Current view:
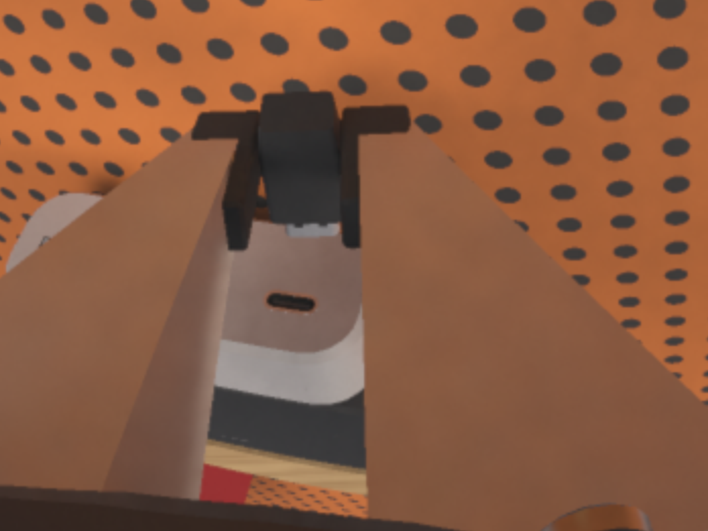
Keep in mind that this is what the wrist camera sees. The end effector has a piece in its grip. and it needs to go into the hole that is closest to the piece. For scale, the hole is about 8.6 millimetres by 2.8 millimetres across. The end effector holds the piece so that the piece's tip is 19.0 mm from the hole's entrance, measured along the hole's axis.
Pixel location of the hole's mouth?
(290,302)
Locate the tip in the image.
(312,231)
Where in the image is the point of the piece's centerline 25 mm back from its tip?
(297,120)
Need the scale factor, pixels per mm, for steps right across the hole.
5.8
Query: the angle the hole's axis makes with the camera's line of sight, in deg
31°
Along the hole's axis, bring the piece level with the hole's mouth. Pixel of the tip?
(328,292)
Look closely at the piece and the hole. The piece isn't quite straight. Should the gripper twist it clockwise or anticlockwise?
clockwise
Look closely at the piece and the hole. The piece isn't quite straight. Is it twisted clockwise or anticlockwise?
anticlockwise
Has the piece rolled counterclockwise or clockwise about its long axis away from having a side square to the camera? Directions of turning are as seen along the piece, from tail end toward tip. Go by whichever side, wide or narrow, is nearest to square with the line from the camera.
Clockwise
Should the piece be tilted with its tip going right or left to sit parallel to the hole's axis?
Right
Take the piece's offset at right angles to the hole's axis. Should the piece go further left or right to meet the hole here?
left
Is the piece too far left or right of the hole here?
right
